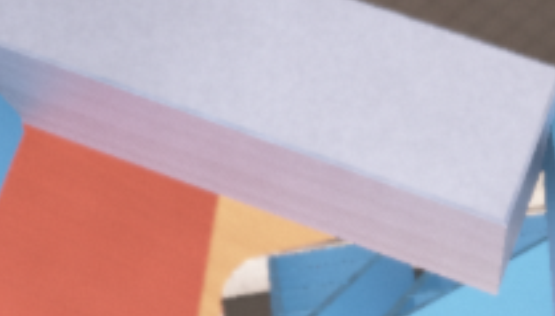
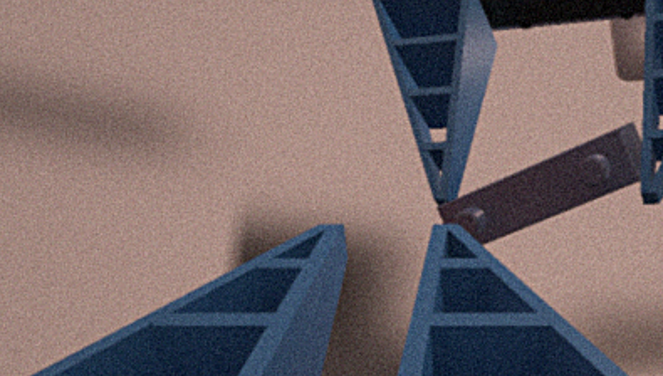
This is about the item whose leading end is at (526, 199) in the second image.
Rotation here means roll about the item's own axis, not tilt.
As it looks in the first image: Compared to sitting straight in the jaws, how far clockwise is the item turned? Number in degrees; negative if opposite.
+20

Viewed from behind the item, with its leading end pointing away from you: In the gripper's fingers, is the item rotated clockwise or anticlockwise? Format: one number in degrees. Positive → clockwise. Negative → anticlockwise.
+20

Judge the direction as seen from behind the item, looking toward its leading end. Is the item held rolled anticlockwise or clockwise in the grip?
Clockwise

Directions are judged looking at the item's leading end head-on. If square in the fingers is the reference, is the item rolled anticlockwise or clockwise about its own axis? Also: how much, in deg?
20° anticlockwise
